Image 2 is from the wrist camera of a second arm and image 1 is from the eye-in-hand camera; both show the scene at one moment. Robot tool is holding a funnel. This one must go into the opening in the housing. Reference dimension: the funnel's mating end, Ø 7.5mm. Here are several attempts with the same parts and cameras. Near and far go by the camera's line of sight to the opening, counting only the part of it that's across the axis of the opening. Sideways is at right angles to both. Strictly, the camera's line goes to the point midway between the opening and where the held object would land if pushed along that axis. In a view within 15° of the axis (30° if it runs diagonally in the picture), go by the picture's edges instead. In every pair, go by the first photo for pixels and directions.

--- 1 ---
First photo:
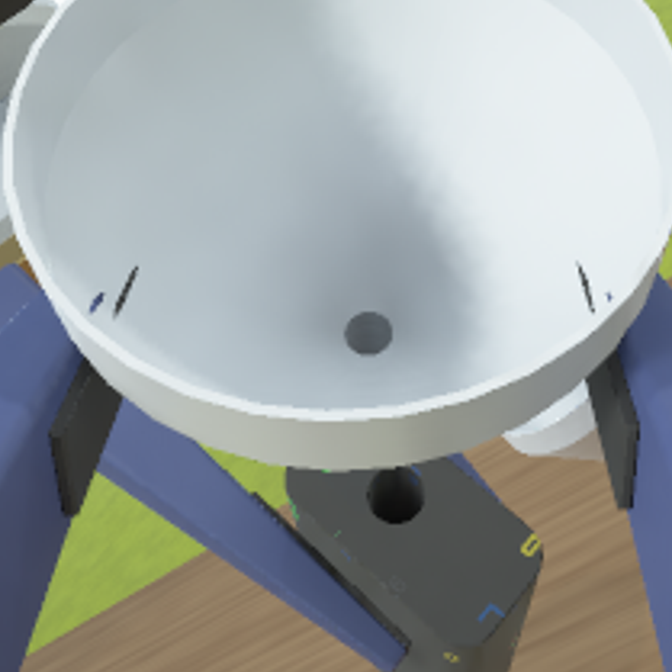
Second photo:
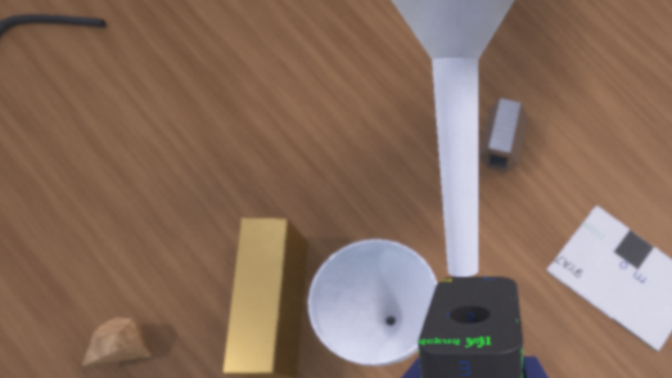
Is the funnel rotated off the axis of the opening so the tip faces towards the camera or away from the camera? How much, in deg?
0°
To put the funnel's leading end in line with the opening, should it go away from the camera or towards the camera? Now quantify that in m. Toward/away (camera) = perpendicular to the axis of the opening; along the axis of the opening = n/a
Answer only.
Towards, 0.0035 m

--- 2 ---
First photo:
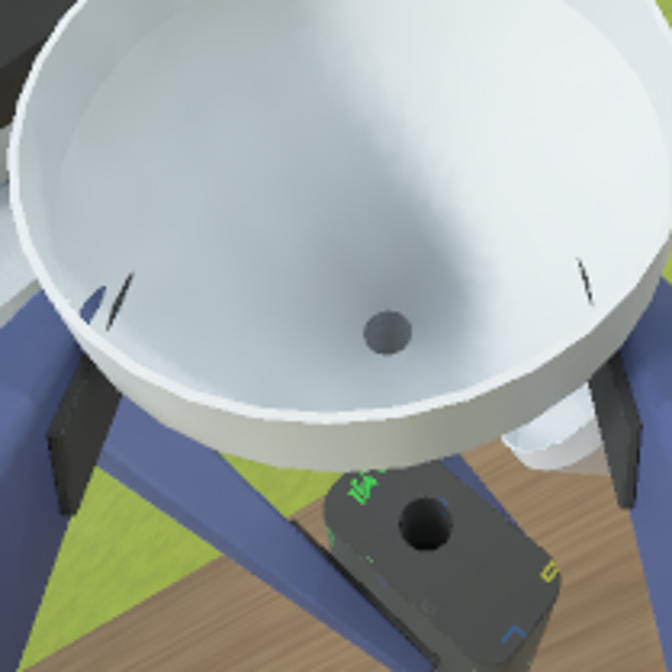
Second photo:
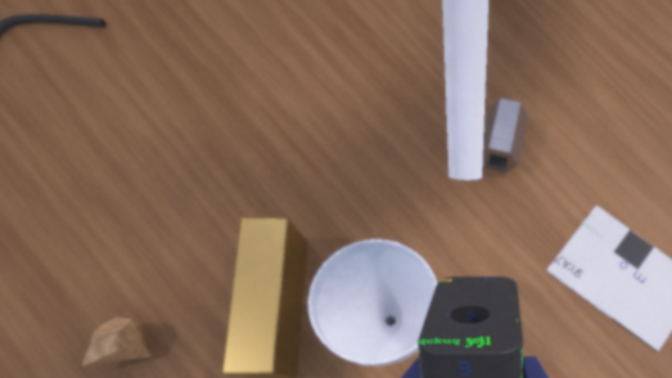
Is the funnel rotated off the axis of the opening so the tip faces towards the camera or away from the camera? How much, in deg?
0°
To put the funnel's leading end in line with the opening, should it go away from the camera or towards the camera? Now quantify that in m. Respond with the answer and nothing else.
Towards, 0.0024 m

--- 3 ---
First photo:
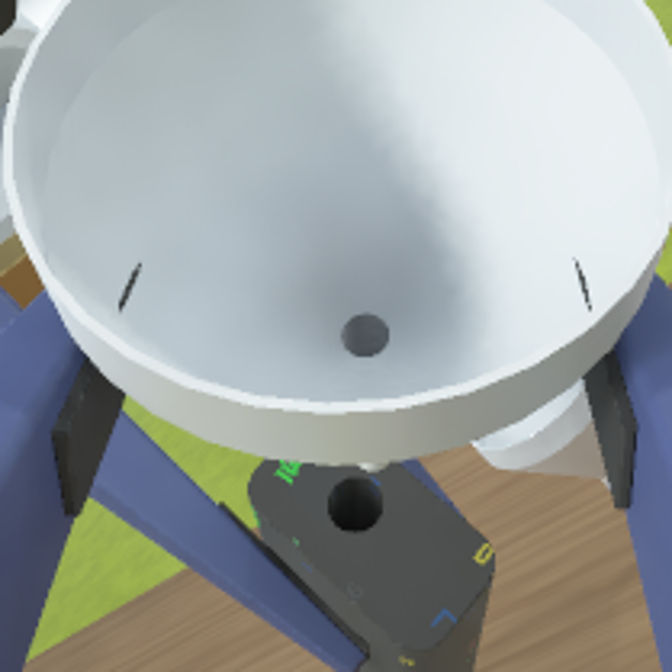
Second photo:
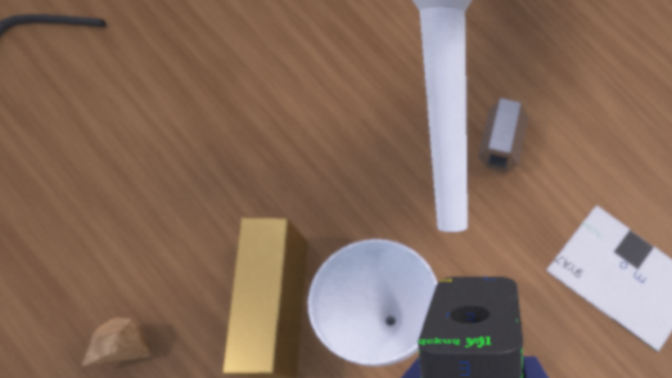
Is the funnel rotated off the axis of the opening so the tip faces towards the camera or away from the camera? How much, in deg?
0°
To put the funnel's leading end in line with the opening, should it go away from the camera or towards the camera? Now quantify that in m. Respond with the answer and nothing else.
Towards, 0.0009 m

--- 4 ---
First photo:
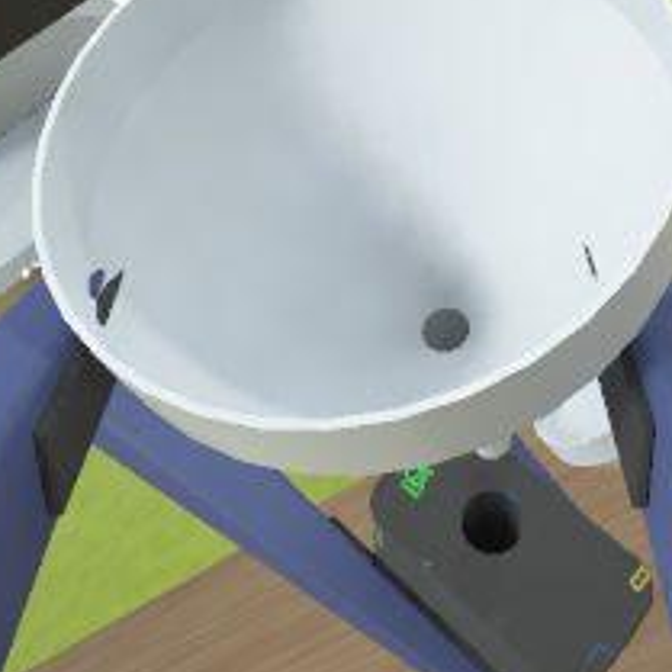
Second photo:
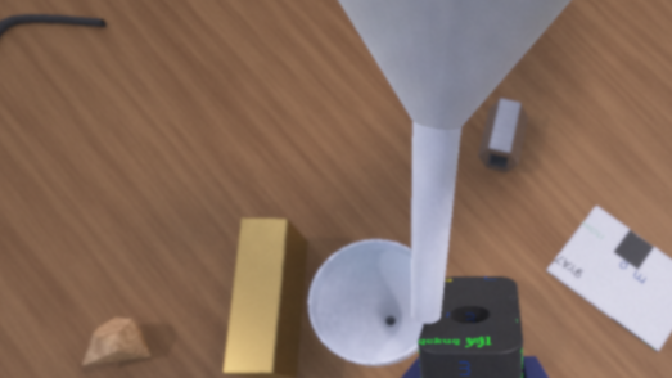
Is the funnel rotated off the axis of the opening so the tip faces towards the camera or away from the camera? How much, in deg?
Away, 3°
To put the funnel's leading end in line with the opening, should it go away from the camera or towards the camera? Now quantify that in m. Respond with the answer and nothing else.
Towards, 0.0110 m

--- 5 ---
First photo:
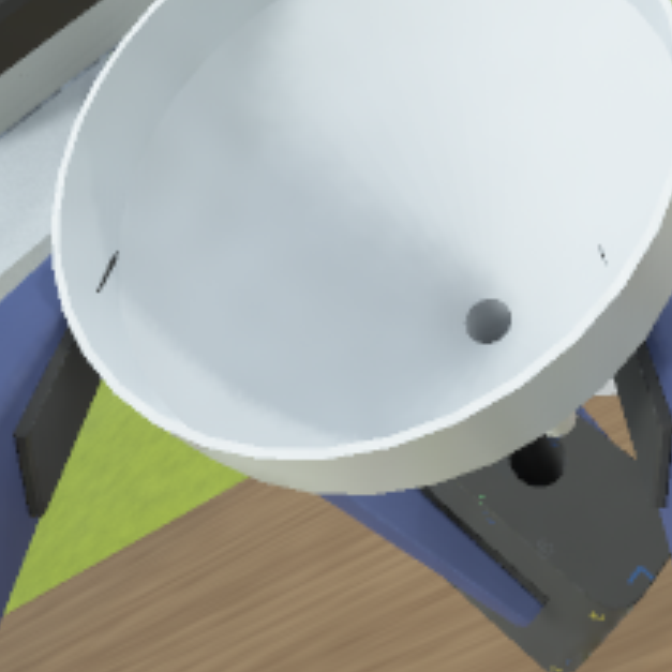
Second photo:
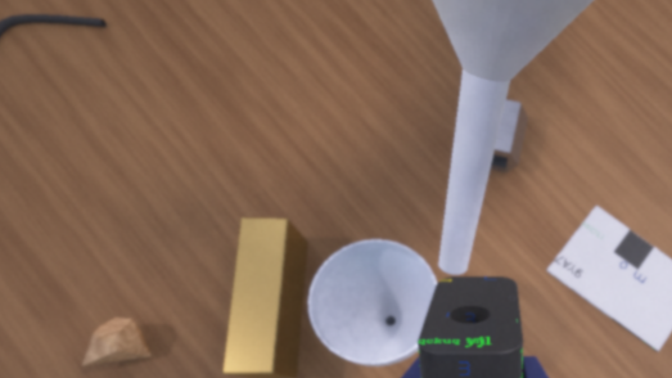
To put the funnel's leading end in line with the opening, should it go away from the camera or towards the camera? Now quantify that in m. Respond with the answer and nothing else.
Towards, 0.0031 m
